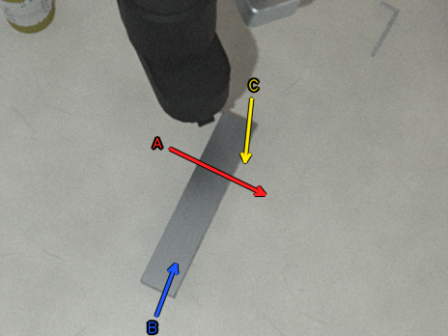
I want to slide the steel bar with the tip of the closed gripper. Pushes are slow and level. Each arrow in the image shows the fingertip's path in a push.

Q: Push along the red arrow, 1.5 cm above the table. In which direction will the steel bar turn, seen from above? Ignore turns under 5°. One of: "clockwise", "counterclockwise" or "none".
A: clockwise
